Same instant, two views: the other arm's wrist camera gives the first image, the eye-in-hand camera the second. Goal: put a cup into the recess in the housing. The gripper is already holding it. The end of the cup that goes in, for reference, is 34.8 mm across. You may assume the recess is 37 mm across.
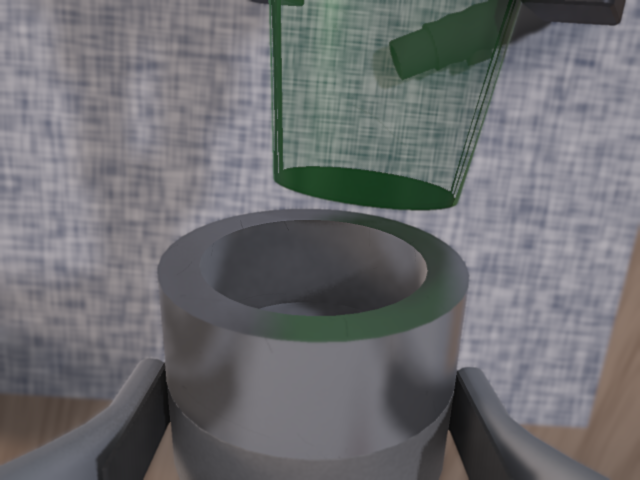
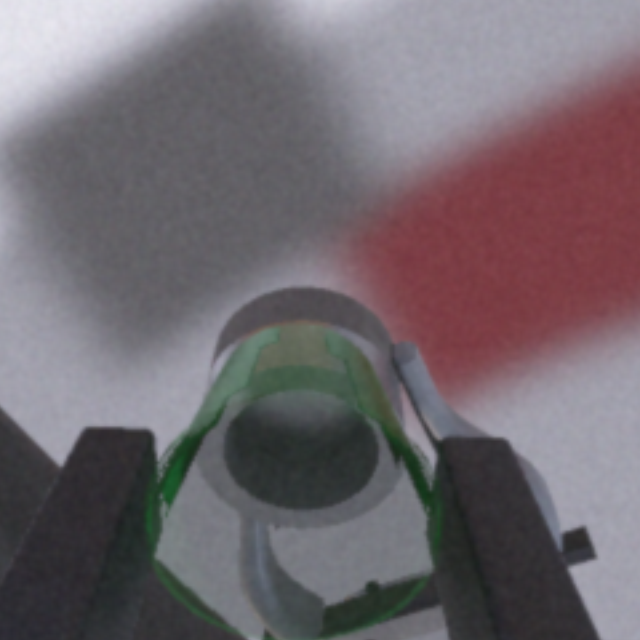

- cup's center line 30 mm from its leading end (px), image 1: (388, 18)
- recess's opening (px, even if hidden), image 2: (300, 454)
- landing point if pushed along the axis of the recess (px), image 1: (362, 221)
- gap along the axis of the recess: 6.8 mm
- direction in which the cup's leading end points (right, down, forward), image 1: [-0.11, 0.95, 0.28]
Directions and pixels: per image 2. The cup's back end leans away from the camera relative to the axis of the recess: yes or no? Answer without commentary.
no
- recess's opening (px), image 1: (313, 259)
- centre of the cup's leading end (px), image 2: (298, 401)
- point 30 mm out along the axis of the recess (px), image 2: (295, 549)
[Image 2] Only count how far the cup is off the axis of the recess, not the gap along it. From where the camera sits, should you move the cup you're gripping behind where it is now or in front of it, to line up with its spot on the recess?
Behind
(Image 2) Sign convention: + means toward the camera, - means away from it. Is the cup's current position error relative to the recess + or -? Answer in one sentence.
The error is +.
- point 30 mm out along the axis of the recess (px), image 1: (318, 71)
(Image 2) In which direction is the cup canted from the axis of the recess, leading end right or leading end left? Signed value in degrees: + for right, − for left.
-1
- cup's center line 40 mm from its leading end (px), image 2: (295, 514)
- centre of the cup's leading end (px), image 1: (364, 187)
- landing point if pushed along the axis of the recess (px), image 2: (299, 382)
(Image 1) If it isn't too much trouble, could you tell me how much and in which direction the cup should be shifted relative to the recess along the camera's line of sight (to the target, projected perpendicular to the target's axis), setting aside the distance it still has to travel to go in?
18.7 mm toward the camera
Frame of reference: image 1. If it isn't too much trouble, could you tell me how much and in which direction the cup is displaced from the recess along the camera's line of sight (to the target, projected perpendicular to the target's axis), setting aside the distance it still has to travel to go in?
18.7 mm away from the camera
